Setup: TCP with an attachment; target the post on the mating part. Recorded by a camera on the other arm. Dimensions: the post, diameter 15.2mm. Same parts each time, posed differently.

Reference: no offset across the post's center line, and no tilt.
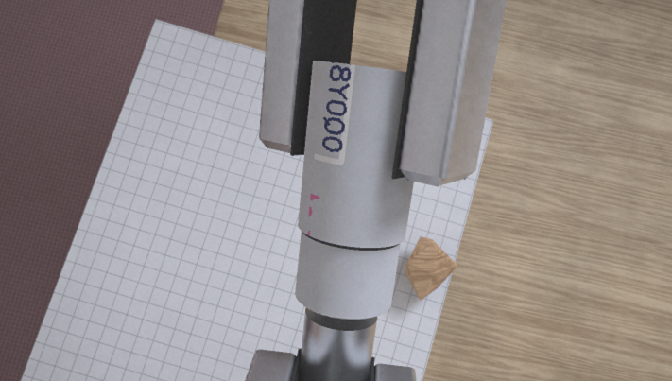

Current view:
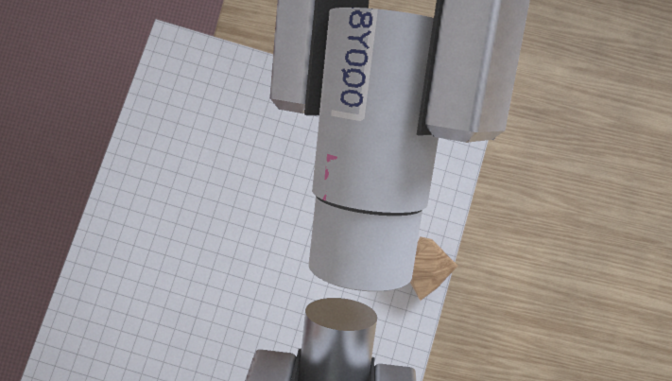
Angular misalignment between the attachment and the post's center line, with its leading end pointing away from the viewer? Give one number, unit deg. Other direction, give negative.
0.0
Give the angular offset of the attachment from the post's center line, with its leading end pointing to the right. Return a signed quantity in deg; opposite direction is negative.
0.0
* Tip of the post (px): (341, 313)

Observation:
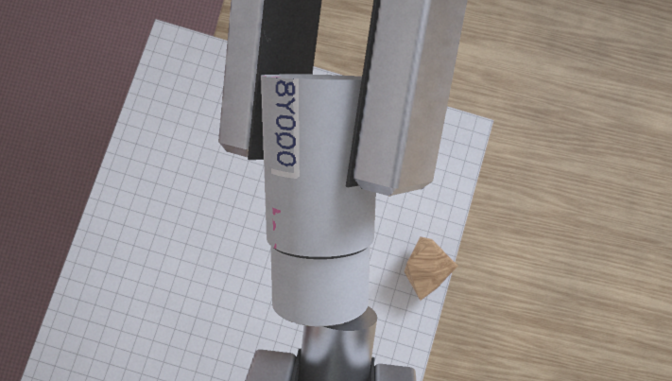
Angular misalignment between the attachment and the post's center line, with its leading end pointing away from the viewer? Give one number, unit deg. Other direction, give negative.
+2.5
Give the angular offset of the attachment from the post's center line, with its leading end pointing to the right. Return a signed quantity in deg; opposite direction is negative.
+5.6
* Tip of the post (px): (341, 313)

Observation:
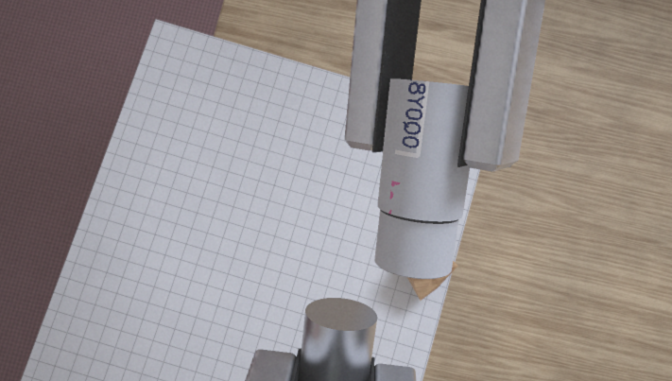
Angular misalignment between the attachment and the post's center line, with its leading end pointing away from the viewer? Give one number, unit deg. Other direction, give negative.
-0.8
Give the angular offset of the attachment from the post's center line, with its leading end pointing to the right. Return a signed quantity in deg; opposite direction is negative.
+1.5
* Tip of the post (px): (341, 313)

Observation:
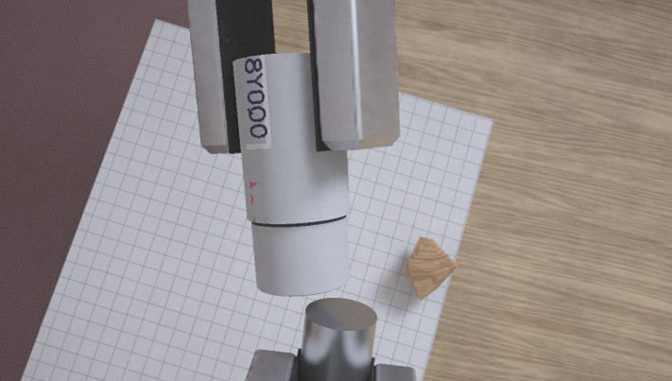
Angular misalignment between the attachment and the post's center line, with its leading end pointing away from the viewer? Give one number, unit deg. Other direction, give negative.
-5.7
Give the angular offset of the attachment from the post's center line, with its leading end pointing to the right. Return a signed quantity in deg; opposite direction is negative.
+9.8
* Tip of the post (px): (341, 313)

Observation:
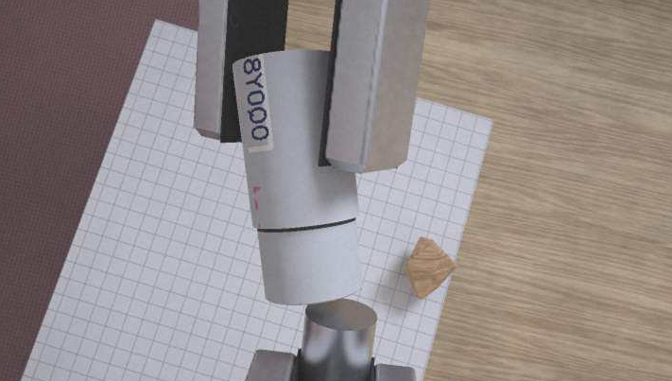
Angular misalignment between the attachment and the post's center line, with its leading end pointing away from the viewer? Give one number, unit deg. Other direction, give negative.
-8.8
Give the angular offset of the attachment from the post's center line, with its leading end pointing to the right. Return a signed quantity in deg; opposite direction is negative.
+12.6
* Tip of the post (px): (341, 313)
